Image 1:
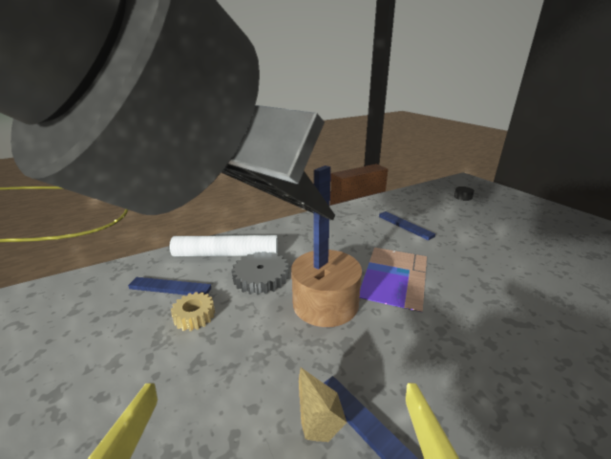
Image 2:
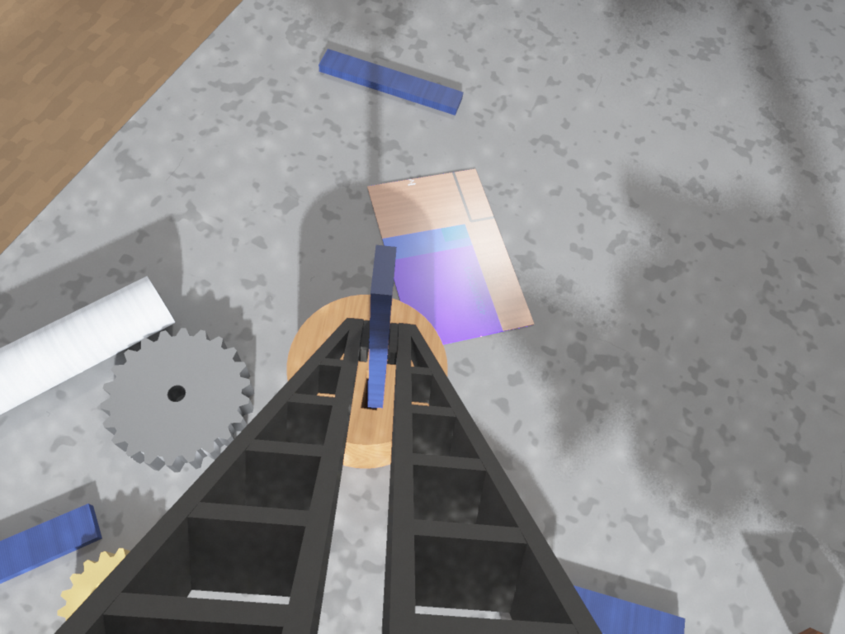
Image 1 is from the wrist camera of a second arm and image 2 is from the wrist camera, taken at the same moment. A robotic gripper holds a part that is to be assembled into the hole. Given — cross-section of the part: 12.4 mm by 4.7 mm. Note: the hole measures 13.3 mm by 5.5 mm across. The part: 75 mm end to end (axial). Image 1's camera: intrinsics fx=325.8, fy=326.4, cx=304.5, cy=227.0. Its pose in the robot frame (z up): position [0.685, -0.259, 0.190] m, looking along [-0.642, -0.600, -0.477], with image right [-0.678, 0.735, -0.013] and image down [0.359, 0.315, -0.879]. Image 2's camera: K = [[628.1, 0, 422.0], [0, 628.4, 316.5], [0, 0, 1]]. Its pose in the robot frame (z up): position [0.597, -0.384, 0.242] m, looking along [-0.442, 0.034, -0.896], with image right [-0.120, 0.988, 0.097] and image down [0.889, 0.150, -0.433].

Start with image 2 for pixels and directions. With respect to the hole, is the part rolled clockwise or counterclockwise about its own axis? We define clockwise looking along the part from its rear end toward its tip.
counterclockwise

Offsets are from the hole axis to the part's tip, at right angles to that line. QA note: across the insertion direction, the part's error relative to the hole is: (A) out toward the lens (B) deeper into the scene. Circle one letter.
A

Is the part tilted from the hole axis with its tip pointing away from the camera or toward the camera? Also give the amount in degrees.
toward, 1°
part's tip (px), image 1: (321, 264)
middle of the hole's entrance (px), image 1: (321, 274)
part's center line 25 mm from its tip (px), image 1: (321, 235)
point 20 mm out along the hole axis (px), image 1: (322, 252)
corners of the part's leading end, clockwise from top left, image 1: (313, 267), (323, 260), (328, 262), (318, 269)
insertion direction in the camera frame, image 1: [0.01, 0.88, 0.48]
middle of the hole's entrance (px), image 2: (371, 390)
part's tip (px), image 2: (377, 389)
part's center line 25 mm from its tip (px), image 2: (378, 358)
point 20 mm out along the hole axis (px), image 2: (373, 369)
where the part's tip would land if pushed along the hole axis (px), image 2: (376, 400)
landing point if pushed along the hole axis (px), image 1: (320, 277)

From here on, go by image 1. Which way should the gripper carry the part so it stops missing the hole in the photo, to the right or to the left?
It should carry it to the right.

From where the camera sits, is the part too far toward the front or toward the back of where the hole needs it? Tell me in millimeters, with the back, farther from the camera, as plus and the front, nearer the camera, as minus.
-4 mm

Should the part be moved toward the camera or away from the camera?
away from the camera
